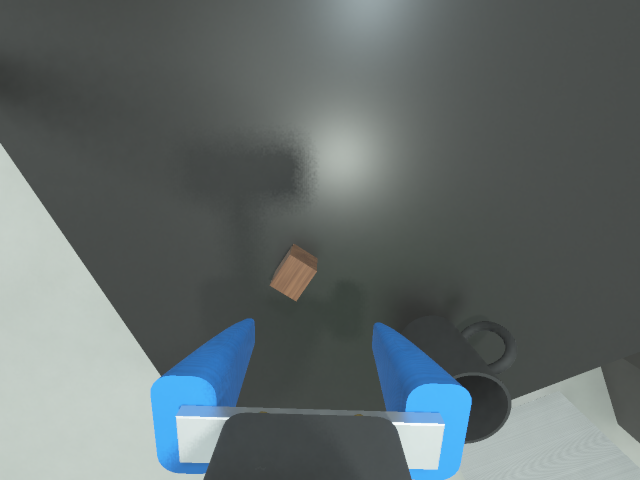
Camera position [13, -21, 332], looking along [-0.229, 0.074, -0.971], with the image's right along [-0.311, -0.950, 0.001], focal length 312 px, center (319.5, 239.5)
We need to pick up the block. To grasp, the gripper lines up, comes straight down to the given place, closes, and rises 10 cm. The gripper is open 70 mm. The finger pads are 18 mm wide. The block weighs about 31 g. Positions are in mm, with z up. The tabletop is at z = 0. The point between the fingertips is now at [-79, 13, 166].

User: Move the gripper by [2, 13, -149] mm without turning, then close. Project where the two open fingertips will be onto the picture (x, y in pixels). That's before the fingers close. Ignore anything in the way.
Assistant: [271, 259] and [337, 262]

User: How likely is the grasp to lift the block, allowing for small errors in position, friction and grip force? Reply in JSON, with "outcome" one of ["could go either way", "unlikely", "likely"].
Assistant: {"outcome": "likely"}

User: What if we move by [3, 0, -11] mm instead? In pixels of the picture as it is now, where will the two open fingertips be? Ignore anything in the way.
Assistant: [256, 318] and [368, 321]

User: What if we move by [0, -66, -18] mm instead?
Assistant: [358, 287] and [468, 291]

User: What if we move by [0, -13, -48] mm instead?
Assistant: [284, 292] and [379, 295]

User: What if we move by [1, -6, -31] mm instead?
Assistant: [272, 304] and [373, 307]
